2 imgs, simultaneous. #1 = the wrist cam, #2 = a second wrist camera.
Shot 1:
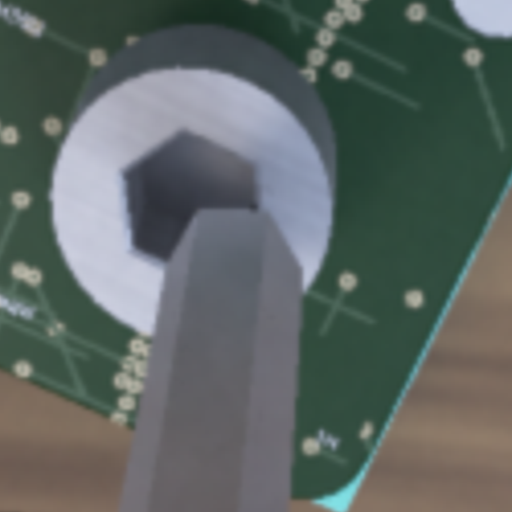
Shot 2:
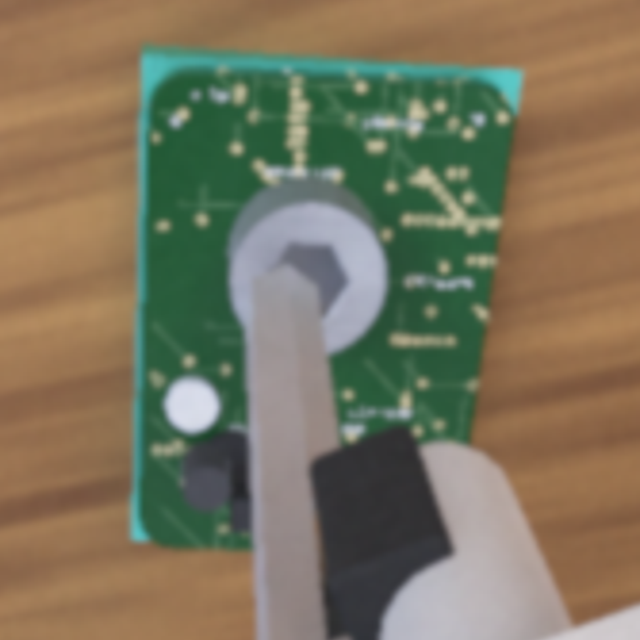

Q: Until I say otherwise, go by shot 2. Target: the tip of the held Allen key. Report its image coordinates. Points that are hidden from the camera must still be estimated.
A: (281, 300)
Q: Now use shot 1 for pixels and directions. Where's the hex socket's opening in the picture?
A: (192, 208)
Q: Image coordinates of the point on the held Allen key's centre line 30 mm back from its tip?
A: (210, 456)
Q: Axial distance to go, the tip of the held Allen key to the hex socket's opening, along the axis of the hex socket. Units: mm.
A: 6.1 mm
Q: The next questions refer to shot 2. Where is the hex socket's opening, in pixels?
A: (308, 282)
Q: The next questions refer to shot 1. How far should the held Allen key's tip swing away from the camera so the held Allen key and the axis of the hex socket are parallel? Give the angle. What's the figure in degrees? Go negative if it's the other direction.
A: -1
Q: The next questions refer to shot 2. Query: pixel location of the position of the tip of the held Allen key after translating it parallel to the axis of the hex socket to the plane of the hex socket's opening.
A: (278, 280)
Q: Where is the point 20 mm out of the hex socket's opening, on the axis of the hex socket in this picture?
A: (321, 350)
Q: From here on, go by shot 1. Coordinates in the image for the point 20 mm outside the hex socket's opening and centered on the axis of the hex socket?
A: (165, 321)
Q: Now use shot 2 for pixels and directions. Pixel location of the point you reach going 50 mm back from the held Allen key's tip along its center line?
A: (301, 527)
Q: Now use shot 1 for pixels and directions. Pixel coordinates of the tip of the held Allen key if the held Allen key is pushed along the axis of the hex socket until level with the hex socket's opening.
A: (241, 233)
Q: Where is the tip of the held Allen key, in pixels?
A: (234, 266)
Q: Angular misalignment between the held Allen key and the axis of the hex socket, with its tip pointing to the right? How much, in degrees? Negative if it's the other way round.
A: -1
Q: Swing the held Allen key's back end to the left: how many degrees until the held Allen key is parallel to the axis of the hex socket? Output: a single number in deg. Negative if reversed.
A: 1
